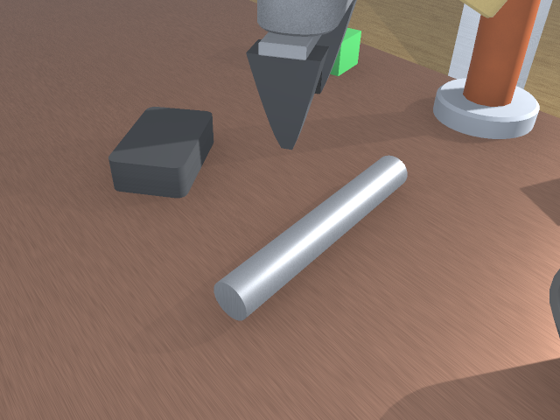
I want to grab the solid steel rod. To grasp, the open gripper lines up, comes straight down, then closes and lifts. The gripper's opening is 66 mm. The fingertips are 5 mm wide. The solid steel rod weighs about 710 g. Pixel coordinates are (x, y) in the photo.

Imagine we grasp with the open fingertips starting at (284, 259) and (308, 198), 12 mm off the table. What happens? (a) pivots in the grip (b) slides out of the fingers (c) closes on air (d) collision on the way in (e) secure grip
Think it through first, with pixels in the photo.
Way in: a finger hits the solid steel rod at (283, 242).
Answer: d
